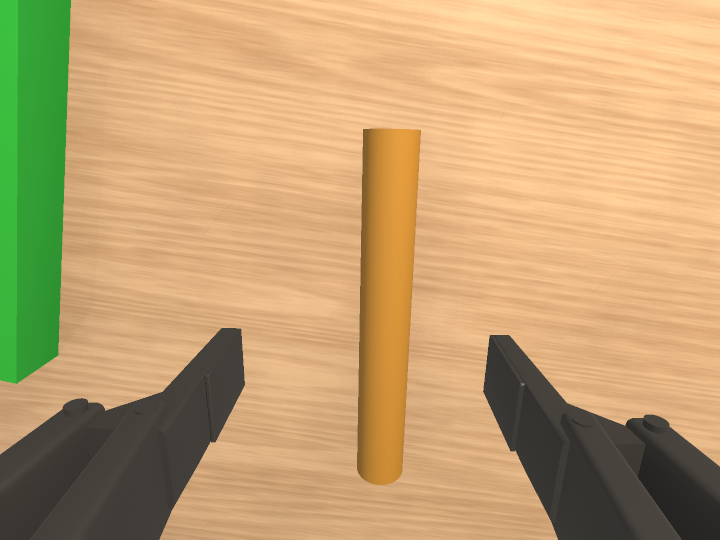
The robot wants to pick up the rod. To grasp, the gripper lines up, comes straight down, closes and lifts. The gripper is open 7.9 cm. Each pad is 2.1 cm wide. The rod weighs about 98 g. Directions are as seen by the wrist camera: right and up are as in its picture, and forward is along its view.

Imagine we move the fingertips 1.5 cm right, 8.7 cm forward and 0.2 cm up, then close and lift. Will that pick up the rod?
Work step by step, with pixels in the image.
Open fingertips: (315, 320) and (465, 323)
Their height above the table: 1.5 cm
Way in: clear.
The fingers overlap it by 1.2 cm from their tips.
Width at the pads: 2.6 cm
Once gripped, the pads press on it about 10° from head-on.
Weight: about 98 g
Center of mass: (385, 319), 0.1 cm horizontally from the middle of where it's gripped
The pads can hold that.
Answer: Yes

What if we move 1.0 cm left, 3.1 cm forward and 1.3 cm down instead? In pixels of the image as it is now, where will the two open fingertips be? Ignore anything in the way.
(241, 373) and (438, 379)

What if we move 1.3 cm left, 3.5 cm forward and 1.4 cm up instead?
(234, 305) and (428, 310)
